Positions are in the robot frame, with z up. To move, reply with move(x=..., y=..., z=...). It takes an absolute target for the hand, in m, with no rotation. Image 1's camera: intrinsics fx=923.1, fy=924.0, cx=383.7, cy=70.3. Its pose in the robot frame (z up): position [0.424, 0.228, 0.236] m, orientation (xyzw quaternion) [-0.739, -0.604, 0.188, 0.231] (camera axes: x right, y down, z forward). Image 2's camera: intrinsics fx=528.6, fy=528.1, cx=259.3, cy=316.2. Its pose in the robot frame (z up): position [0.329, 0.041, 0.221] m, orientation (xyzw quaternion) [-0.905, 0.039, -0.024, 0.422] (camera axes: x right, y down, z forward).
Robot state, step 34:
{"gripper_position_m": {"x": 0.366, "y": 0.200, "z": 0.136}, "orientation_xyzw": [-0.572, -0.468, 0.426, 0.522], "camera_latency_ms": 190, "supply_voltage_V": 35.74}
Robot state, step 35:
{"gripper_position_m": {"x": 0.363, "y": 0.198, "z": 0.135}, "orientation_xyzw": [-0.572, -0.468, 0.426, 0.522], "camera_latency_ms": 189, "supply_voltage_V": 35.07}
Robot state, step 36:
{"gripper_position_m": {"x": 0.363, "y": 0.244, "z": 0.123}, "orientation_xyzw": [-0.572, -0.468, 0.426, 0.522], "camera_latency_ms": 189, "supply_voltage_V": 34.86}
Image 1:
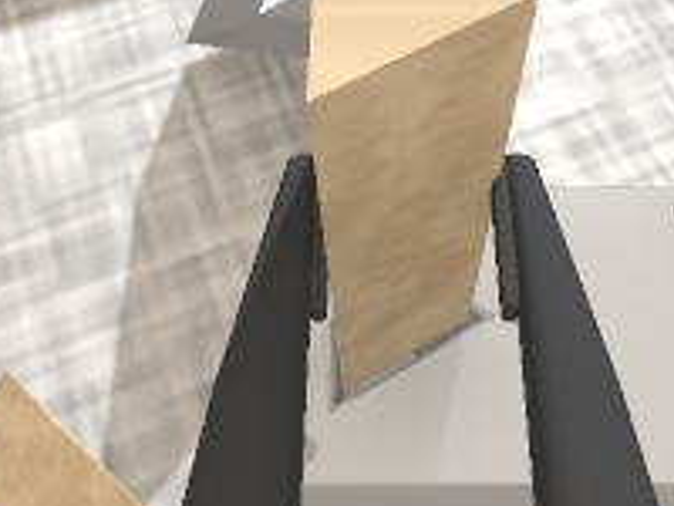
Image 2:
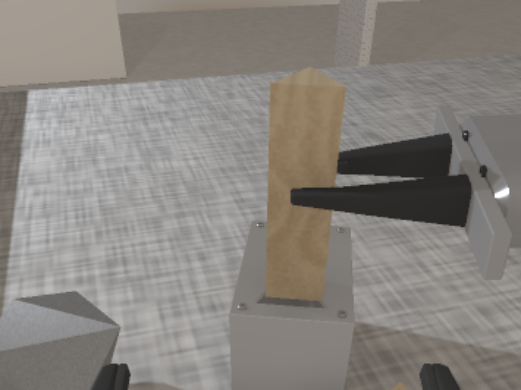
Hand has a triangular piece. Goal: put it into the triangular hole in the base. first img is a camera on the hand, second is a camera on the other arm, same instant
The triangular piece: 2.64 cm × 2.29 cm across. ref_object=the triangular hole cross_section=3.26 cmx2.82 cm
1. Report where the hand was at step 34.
{"x": 0.366, "y": 0.200, "z": 0.136}
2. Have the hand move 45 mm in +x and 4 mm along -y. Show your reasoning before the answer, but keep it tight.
Now at {"x": 0.363, "y": 0.244, "z": 0.123}
Move by {"x": 0.045, "y": -0.004, "z": 0.000}
x: 0.363 + 0.045 = 0.408
y: 0.244 - 0.004 = 0.240
z: 0.123 + 0.000 = 0.123
Final answer: move(x=0.408, y=0.240, z=0.123)
